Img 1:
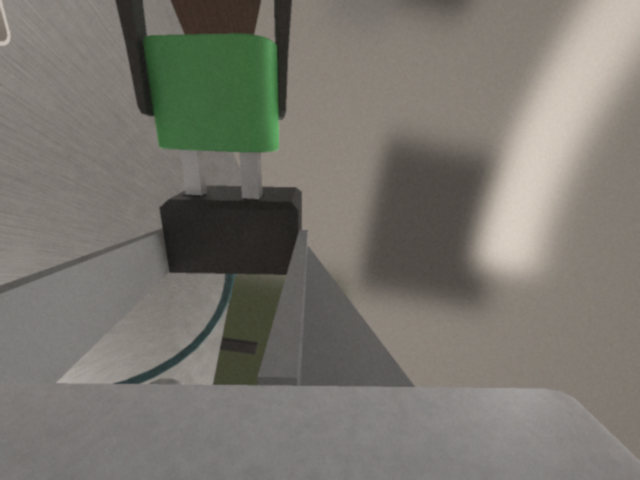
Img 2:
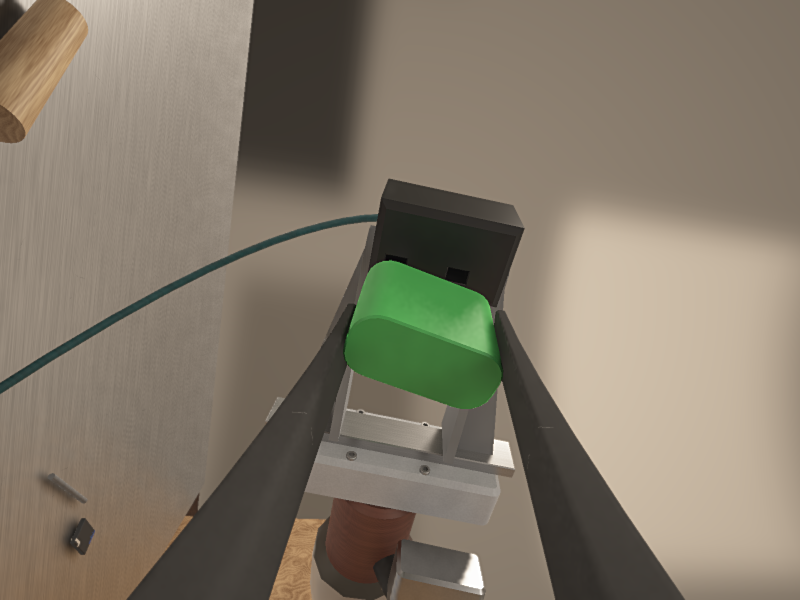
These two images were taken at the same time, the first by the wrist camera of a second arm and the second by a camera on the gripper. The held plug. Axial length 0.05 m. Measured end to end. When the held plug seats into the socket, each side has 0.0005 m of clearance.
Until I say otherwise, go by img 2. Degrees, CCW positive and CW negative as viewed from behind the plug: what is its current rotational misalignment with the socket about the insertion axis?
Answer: -10°
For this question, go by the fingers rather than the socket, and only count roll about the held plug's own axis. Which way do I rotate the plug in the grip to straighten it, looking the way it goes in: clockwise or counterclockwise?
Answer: counterclockwise
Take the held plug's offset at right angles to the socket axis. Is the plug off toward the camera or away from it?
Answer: away
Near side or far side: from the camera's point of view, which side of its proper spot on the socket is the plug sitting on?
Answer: Far side
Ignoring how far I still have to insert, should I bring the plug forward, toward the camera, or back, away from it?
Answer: I should bring it forward.
